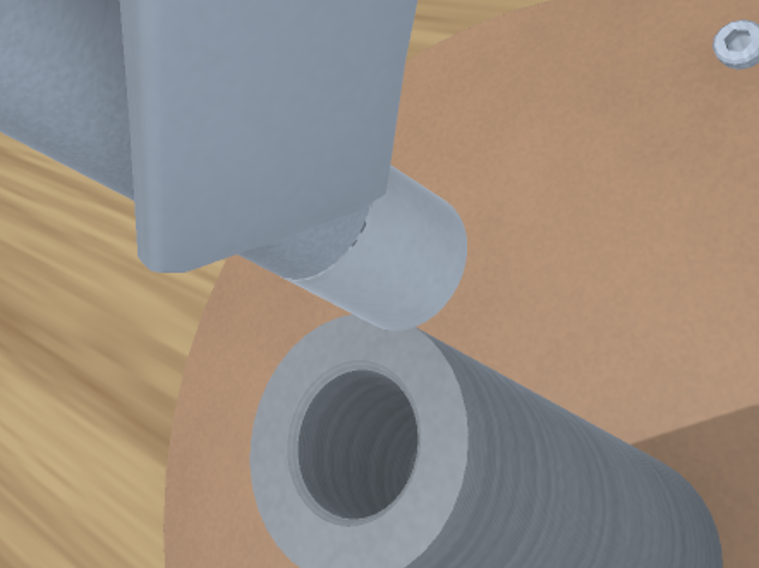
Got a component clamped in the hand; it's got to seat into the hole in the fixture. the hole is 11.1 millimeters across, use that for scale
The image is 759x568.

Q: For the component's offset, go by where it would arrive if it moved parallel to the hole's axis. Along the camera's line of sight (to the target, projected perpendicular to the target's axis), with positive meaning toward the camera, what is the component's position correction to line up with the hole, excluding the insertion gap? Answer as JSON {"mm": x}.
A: {"mm": -3}

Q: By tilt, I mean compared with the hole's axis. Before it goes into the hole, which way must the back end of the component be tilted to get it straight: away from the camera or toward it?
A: The back end must be tilted 7° toward the camera.

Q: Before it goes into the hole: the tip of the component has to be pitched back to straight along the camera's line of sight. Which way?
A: Away from the lens

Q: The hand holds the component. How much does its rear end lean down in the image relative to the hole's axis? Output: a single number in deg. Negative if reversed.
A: 0
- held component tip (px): (409, 262)
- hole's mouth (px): (351, 440)
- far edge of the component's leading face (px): (363, 245)
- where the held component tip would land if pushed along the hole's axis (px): (456, 291)
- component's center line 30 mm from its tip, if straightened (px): (129, 89)
